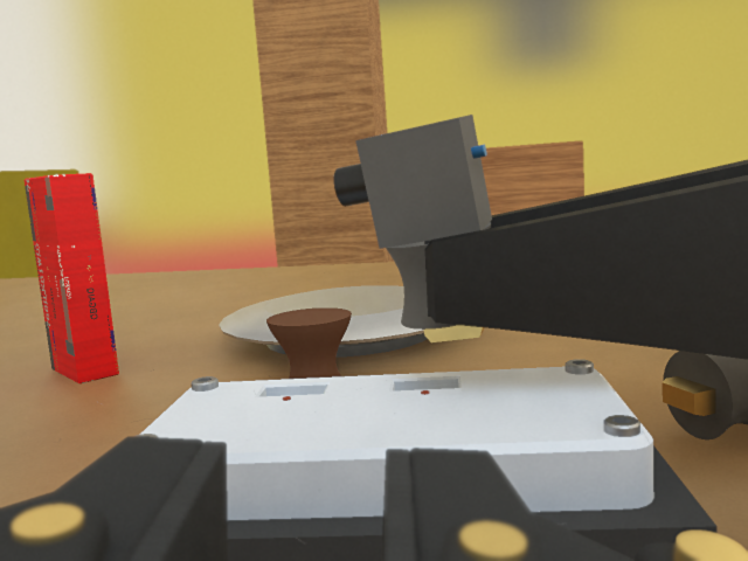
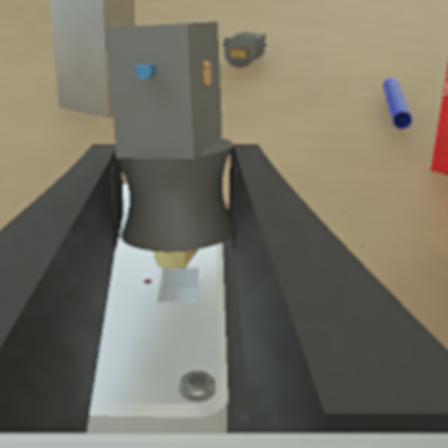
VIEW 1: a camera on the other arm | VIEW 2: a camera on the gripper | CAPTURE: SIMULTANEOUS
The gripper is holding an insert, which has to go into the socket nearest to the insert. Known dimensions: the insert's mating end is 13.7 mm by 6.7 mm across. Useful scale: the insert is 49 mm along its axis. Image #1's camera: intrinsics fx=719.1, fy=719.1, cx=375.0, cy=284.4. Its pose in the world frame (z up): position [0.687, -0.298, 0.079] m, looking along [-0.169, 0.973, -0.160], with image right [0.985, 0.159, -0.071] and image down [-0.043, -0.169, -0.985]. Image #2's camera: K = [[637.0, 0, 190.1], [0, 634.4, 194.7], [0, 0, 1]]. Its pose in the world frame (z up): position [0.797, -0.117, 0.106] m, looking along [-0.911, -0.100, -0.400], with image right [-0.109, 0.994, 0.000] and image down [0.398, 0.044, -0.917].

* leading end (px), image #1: [457, 336]
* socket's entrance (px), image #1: [425, 383]
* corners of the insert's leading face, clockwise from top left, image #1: [436, 334], [483, 329], [479, 337], [431, 342]
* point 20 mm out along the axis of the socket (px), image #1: [420, 301]
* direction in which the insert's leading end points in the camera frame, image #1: [0.21, 0.96, 0.20]
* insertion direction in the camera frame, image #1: [0.07, 0.98, 0.16]
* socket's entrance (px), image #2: [180, 282]
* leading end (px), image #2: [179, 258]
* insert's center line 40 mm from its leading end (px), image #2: [168, 72]
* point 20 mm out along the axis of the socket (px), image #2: [179, 205]
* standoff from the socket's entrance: 11 mm
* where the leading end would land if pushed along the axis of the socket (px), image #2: [180, 301]
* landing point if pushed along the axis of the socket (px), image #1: [460, 381]

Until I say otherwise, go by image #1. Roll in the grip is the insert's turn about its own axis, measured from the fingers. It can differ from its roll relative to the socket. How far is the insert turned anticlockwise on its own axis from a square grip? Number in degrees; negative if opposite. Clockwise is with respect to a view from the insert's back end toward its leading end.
-16

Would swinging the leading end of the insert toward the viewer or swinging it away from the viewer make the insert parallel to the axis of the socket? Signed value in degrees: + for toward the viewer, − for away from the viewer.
3

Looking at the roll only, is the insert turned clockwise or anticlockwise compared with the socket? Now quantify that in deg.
clockwise, 14°

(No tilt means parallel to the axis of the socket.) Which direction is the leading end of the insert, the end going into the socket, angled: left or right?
right

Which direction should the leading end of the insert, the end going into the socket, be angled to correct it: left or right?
left
